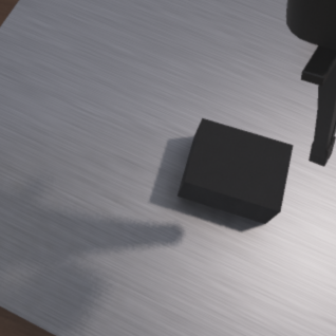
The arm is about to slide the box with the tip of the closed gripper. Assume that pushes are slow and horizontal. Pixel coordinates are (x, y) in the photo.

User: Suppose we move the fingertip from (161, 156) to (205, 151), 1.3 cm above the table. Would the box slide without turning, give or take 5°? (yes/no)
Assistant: no
